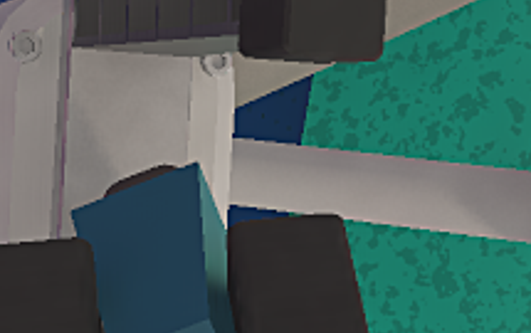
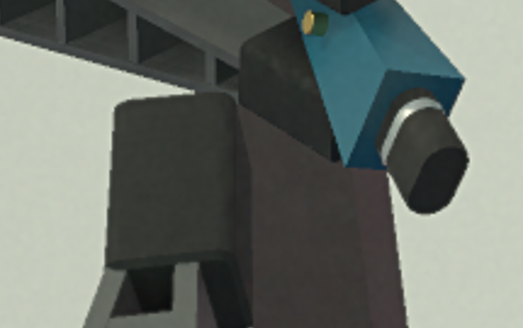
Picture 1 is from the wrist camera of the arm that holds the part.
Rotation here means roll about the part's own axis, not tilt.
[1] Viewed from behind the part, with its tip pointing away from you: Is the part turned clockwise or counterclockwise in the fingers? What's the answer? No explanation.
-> Counterclockwise

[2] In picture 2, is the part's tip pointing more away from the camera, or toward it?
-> Toward

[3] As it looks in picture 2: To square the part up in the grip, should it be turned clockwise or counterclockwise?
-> Counterclockwise

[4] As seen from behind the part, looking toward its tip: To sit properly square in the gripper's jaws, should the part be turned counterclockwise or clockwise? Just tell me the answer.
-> Clockwise
